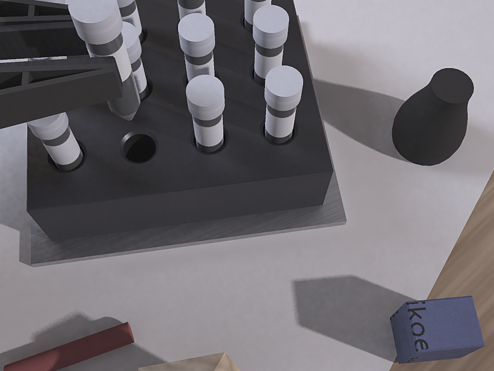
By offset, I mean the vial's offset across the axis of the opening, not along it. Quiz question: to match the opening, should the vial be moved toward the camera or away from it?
Toward it
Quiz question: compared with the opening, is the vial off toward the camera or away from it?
Away from it
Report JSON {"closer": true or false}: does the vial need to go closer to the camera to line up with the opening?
{"closer": true}
